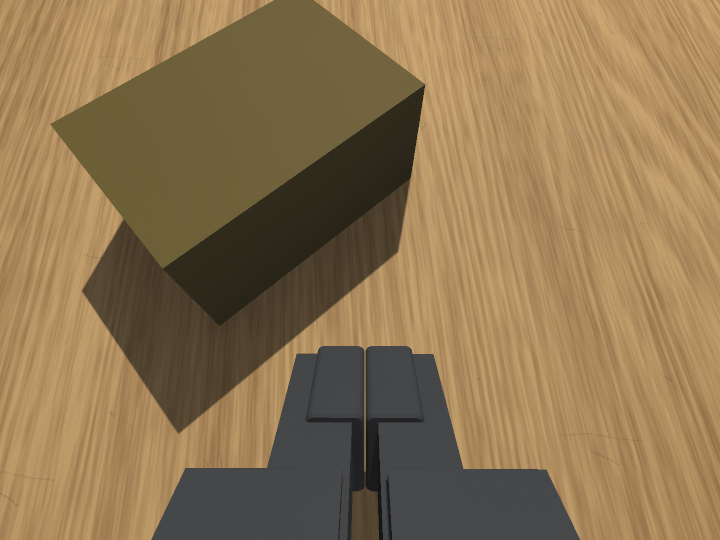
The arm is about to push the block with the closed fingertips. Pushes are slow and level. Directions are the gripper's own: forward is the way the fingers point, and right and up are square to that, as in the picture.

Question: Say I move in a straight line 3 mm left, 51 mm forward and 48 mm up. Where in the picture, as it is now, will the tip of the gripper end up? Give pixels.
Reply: (355, 136)

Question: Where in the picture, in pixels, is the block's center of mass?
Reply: (258, 155)

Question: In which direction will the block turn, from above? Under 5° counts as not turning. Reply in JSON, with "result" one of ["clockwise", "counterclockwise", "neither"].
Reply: {"result": "counterclockwise"}

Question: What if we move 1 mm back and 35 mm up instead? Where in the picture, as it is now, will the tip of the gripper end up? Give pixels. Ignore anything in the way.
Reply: (364, 232)

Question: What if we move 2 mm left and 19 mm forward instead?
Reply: (359, 335)

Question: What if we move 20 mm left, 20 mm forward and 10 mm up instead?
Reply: (285, 299)

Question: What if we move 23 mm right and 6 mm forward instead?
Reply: (464, 365)

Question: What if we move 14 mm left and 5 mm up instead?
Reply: (301, 359)

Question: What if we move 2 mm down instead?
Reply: (364, 386)
